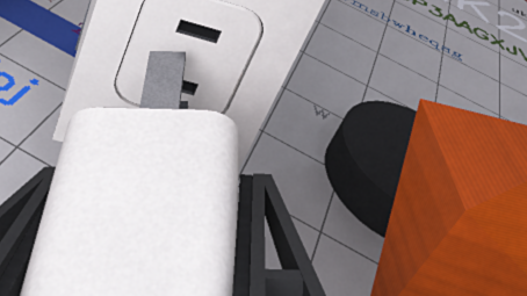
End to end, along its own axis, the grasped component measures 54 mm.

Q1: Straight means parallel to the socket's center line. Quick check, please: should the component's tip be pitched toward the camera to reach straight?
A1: No
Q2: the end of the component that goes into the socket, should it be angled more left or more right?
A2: left
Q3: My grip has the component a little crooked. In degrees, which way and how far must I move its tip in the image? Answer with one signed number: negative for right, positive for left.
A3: 2.4°
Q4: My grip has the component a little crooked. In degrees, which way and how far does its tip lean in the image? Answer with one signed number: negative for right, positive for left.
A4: -2.4°
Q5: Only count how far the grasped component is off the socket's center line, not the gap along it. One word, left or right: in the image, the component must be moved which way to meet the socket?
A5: right
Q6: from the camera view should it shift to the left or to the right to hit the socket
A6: to the right
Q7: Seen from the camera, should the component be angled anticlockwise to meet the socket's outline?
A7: No
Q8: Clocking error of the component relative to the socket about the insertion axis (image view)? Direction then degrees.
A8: CCW 20.0 deg
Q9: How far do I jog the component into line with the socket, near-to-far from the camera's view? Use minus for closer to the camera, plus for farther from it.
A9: -4 mm
